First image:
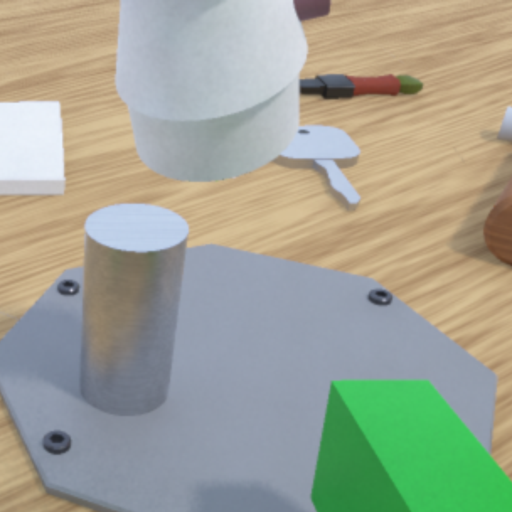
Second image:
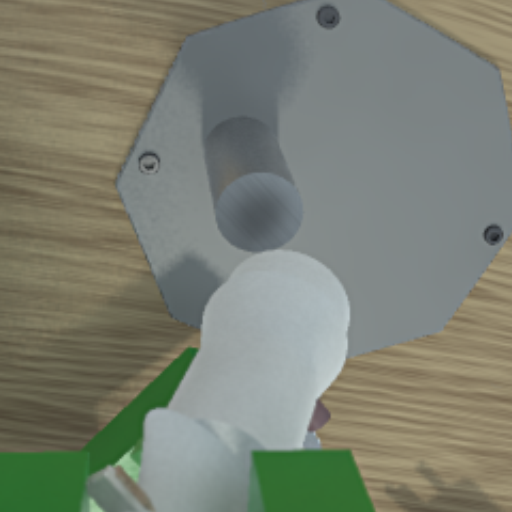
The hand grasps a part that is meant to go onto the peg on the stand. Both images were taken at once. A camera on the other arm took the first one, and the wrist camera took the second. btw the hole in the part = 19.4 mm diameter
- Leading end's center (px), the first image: (215, 130)
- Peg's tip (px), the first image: (136, 226)
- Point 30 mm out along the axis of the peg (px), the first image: (150, 46)
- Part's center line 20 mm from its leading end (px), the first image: (202, 6)
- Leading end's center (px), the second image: (286, 307)
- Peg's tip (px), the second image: (259, 213)
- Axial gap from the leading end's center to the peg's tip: 19 mm
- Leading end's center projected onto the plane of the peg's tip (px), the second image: (273, 261)
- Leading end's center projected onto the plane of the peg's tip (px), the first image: (200, 241)
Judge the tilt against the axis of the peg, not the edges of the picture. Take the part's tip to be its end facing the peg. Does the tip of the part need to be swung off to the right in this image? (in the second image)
No.
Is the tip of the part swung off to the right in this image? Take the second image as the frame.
Yes.
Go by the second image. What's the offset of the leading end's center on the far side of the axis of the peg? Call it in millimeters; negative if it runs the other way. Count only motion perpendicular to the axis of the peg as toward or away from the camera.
+12
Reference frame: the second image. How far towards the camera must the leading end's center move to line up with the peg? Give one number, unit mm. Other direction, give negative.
+12
